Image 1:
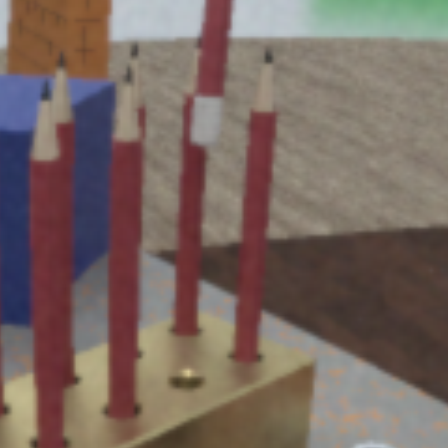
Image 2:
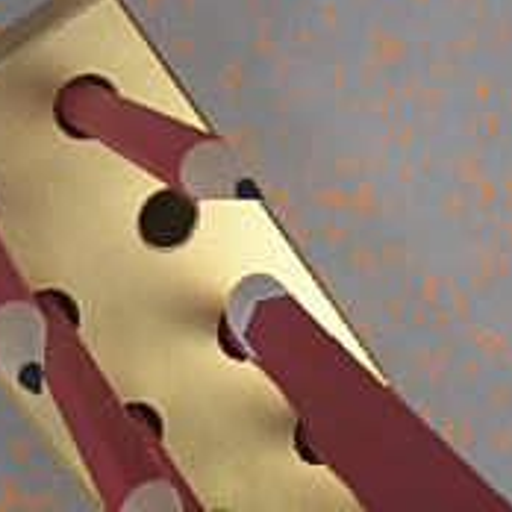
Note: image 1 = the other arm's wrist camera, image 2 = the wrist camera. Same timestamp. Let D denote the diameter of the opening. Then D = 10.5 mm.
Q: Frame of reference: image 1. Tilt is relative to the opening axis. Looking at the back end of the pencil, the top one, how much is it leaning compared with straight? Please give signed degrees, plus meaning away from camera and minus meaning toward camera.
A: +9°
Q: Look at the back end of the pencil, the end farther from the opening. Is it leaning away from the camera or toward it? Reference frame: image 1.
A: Away
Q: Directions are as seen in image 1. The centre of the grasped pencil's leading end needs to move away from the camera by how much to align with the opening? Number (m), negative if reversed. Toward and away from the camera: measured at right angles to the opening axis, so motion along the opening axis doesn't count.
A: -0.0071
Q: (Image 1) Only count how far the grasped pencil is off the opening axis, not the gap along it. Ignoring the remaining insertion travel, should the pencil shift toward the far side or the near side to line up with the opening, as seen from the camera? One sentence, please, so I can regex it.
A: It should shift toward the near side.
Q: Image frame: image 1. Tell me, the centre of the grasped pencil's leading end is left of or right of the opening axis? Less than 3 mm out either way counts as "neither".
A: neither
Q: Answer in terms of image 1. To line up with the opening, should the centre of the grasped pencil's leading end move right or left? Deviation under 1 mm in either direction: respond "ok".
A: Left
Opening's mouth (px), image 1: [186, 380]
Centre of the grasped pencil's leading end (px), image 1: [203, 145]
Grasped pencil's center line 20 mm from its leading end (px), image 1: [210, 76]
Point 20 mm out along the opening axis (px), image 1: [189, 320]
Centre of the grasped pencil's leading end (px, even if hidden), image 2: [255, 304]
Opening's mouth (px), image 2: [168, 219]
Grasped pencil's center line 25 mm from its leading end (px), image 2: [294, 349]
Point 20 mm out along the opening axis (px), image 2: [197, 240]
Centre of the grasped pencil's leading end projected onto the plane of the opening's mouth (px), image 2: [133, 207]
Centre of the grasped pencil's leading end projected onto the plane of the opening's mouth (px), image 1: [192, 370]
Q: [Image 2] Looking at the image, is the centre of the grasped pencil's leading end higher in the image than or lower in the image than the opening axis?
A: Higher
